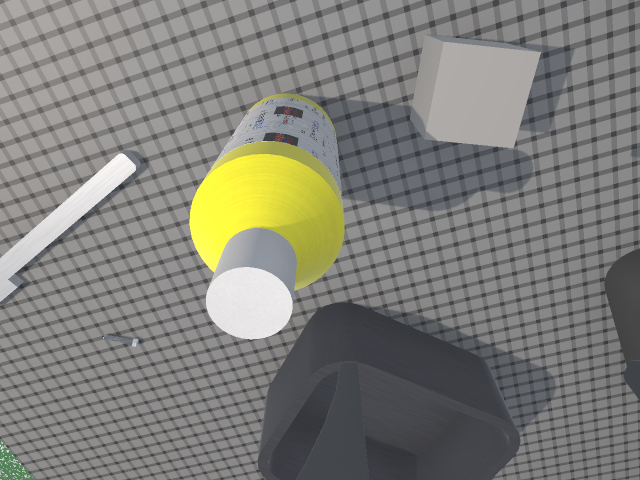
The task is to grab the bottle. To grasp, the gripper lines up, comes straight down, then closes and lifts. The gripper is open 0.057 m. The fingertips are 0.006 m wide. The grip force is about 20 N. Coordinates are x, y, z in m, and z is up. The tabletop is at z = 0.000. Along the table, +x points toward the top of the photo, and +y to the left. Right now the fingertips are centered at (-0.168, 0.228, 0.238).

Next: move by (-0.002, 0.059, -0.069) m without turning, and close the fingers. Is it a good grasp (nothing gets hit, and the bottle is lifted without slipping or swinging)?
No

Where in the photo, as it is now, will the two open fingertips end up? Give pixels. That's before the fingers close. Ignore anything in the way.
(173, 235) and (339, 234)
